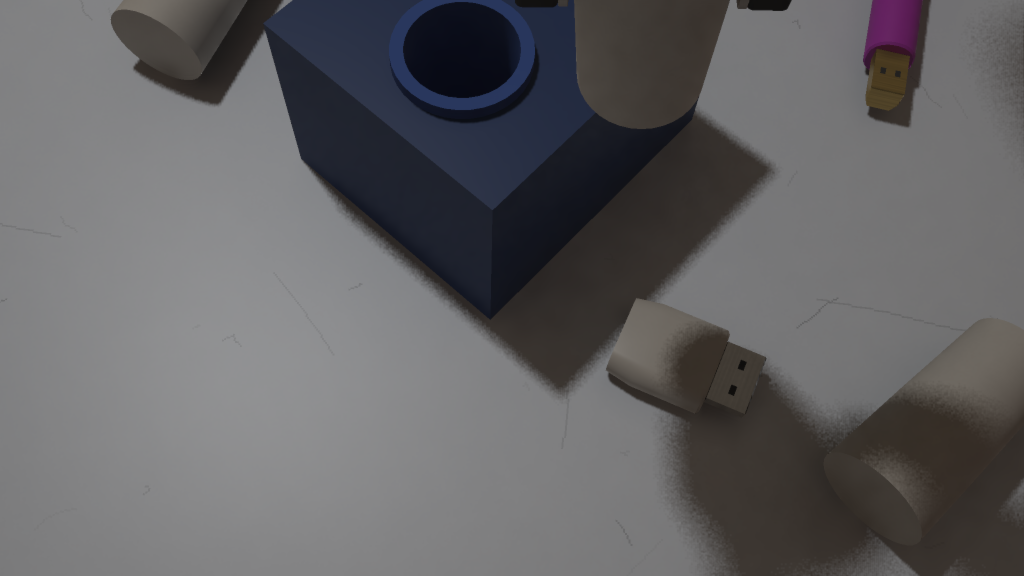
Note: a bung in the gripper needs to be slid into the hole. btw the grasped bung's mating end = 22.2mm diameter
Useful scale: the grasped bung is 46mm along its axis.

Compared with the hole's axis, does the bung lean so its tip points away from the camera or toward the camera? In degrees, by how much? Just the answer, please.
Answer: away, 4°
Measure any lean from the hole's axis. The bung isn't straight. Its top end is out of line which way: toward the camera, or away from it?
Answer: toward
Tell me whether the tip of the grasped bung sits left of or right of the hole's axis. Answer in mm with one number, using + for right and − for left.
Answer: 31.3
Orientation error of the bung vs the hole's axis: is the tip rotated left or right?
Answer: right
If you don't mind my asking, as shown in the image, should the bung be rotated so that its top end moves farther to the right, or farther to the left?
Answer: Its top end should move 3° farther to the right.
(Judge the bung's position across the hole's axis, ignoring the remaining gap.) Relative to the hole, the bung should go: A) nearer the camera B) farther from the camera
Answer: B
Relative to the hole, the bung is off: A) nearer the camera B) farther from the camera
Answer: A
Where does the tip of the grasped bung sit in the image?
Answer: x=640, y=73
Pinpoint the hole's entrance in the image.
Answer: x=462, y=48
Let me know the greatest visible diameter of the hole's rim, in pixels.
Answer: 118 px
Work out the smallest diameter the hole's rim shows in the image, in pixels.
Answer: 95 px
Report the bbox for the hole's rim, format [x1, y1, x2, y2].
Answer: [403, 2, 520, 97]
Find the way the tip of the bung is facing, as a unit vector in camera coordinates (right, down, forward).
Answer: [0.04, 0.35, 0.93]
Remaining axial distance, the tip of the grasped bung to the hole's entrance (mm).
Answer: 25.7 mm
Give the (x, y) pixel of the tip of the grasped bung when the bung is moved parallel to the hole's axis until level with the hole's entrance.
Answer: x=621, y=157
